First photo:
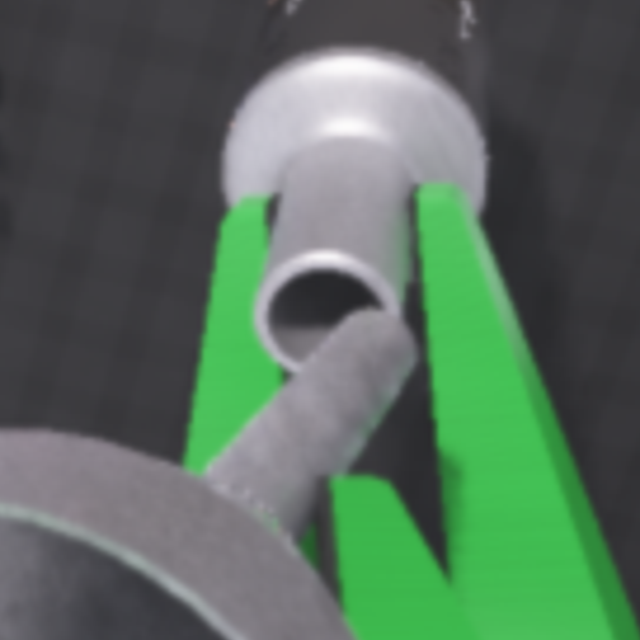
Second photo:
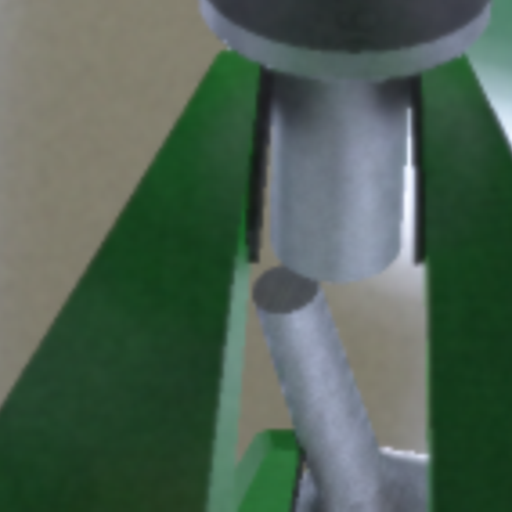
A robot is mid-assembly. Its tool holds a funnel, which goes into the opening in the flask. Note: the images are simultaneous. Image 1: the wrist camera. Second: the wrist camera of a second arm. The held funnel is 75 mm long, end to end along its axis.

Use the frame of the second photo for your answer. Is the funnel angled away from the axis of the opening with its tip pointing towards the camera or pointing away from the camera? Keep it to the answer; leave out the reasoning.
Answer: towards
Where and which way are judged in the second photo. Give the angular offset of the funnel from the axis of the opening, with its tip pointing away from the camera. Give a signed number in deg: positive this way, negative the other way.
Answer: -7
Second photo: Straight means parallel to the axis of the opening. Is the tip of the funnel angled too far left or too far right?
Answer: Too far left
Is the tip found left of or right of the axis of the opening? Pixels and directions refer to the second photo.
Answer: left
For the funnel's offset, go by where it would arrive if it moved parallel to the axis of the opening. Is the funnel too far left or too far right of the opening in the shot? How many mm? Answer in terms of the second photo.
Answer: Left, 5.6 mm
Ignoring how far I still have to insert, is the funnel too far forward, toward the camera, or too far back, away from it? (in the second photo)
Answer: It's too far back.
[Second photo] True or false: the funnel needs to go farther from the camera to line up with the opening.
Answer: False
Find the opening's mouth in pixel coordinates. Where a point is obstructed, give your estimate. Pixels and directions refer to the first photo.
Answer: [326, 320]
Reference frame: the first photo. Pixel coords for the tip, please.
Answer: [375, 348]
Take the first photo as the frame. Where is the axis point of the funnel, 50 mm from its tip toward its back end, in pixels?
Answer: [174, 606]
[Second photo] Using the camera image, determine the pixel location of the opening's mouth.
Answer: [336, 243]
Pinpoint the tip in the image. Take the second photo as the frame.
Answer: [285, 288]
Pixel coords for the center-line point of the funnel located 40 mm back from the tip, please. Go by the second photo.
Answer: [349, 476]
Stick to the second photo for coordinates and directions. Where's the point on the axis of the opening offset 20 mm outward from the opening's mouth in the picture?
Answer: [331, 368]
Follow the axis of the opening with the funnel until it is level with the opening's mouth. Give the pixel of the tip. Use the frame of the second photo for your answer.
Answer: [286, 234]
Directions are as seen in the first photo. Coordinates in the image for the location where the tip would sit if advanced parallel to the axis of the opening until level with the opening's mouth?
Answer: [381, 305]
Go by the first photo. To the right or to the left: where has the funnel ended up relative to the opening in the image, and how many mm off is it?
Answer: To the right, 5.2 mm
